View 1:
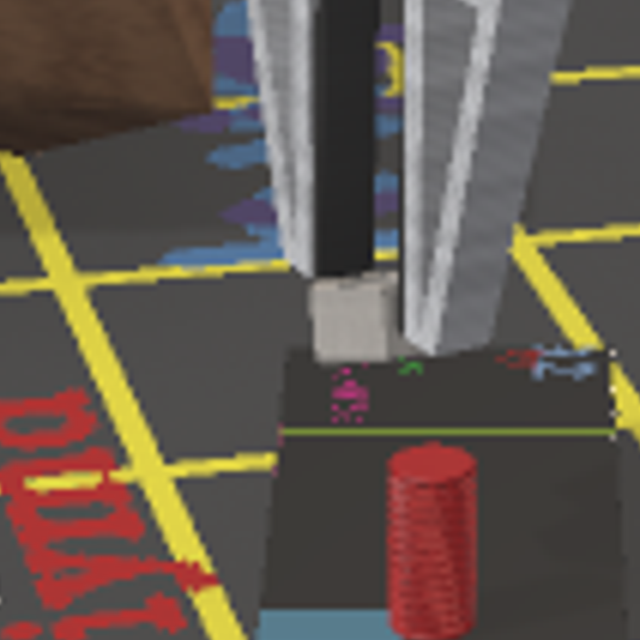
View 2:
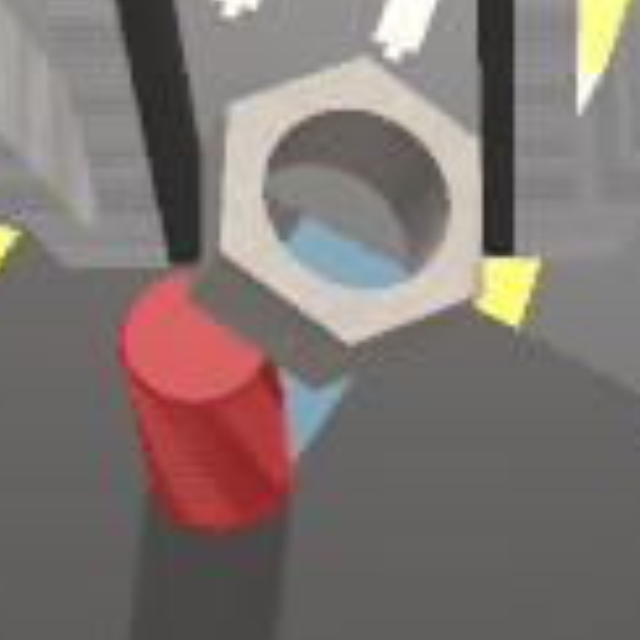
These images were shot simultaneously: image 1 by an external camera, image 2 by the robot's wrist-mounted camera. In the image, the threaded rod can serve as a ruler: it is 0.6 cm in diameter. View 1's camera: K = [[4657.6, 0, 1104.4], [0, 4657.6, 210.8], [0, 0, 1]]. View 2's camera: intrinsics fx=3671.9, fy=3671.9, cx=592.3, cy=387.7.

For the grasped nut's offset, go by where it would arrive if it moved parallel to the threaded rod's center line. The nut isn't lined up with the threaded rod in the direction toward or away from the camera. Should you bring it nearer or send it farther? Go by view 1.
Nearer
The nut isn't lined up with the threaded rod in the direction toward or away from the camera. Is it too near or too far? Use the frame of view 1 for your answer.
Too far
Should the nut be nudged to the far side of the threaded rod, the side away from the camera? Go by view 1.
No
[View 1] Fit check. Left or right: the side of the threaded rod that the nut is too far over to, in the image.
Left
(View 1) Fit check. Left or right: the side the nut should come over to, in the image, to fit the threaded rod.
Right
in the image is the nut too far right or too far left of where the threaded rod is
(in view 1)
too far left
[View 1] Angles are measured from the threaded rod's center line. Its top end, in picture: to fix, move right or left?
right
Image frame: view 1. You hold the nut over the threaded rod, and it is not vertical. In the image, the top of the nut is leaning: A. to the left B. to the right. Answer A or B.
A
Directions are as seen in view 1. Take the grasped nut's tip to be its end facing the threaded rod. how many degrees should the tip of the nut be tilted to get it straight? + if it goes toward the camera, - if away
-18°
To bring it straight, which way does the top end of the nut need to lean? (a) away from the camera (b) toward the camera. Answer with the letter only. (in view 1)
b
